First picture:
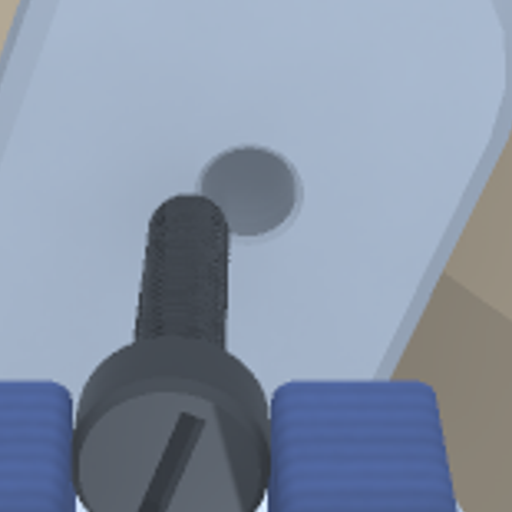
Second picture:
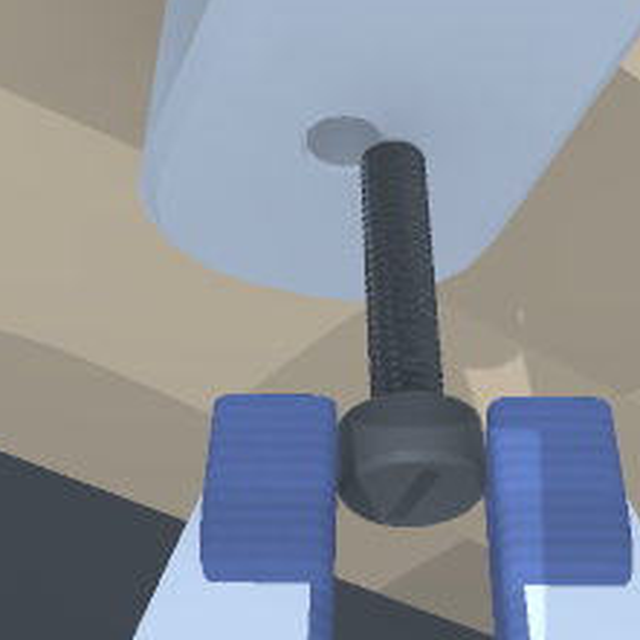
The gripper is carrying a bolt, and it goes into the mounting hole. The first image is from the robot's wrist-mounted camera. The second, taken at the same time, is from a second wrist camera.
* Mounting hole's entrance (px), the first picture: (248, 195)
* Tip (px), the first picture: (189, 229)
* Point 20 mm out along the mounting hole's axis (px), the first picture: (264, 358)
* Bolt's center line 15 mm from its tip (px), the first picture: (179, 348)
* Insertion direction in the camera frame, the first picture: [0.00, -0.41, 0.91]
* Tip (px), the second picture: (392, 159)
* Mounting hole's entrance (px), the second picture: (344, 145)
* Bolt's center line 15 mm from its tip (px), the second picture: (403, 330)
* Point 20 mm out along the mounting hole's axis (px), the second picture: (338, 372)
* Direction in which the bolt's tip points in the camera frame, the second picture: [-0.03, -0.68, 0.73]
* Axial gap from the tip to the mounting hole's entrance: 2 mm
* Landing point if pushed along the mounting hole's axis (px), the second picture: (392, 136)
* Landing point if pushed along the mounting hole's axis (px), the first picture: (188, 213)

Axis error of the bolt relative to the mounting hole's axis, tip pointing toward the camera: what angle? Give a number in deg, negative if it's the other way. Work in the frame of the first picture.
-1.1

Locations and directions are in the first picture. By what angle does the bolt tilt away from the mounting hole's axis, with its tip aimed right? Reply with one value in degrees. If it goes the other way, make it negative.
2.4

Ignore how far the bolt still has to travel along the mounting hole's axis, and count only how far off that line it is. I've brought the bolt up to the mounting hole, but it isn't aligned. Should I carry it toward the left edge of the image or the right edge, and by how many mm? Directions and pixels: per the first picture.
The right edge, 4 mm

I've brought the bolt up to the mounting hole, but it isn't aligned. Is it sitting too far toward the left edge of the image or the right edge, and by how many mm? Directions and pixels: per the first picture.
The left edge, 4 mm

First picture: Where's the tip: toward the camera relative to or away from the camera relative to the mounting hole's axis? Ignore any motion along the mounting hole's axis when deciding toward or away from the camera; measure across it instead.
Away

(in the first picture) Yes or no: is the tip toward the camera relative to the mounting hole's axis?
No

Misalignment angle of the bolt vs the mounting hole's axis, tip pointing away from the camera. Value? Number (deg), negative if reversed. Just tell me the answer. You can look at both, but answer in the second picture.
-0.9
